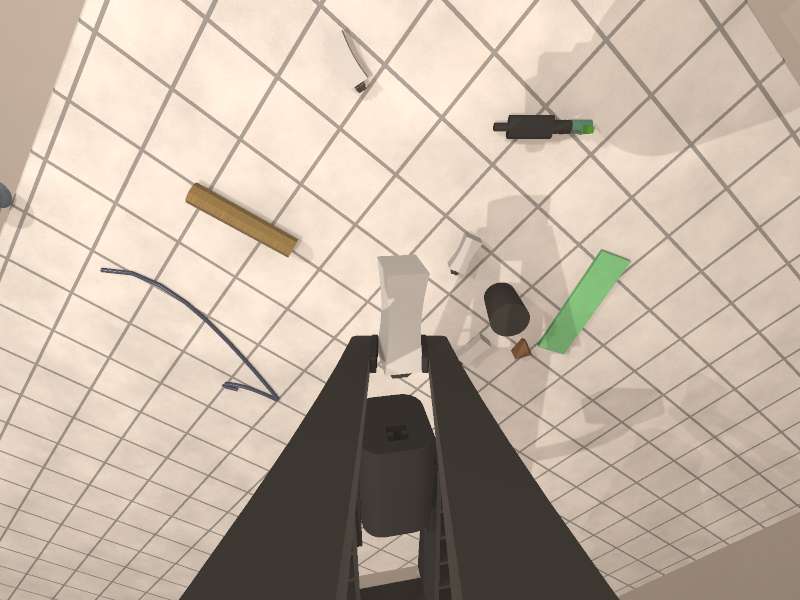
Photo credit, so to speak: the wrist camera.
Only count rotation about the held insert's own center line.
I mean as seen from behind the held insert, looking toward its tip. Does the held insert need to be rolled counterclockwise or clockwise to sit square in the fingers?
Clockwise
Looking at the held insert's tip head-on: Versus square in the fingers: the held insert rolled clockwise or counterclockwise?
Clockwise
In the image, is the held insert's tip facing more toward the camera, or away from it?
Away
